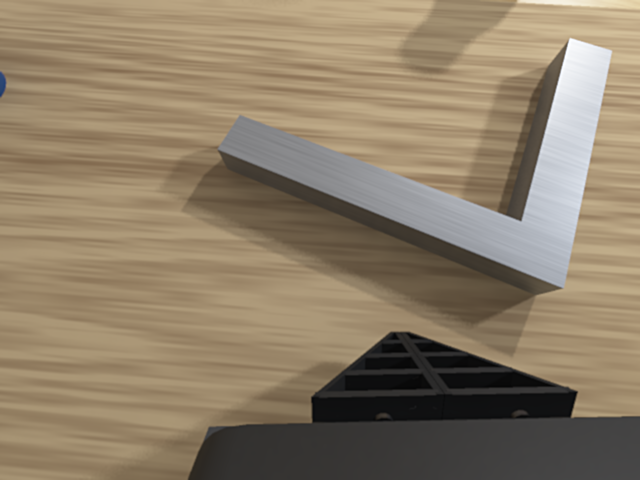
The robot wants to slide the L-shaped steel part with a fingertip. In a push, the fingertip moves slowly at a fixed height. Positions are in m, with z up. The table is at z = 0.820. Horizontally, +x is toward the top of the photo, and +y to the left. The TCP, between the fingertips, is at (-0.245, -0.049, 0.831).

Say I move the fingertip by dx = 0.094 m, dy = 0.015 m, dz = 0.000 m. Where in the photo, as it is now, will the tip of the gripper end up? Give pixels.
(354, 152)

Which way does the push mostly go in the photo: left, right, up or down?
up

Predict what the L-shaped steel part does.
It slides, and turns clockwise by about 20° (seen from above).

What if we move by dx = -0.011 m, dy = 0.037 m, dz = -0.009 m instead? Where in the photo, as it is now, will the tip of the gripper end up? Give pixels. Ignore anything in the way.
(310, 374)

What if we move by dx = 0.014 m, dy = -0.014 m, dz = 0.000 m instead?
(428, 311)

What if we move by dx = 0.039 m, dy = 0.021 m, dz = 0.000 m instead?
(345, 255)

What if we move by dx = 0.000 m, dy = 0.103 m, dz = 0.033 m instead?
(96, 345)

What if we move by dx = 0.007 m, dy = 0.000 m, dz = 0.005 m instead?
(399, 327)
